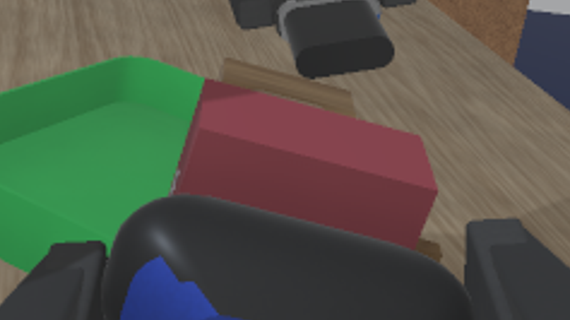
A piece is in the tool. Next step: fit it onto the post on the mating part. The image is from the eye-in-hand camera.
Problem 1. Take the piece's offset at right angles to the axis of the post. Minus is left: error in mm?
-14.0 mm
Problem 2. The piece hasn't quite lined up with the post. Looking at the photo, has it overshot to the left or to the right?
It has overshot to the left.
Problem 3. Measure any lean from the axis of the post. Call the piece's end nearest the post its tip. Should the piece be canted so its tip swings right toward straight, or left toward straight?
Left
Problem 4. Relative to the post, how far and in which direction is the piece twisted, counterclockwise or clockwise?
It's twisted 25° clockwise.
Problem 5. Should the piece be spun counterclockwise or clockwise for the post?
Counterclockwise
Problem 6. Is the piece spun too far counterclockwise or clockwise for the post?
Clockwise
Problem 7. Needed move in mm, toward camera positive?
1.1 mm
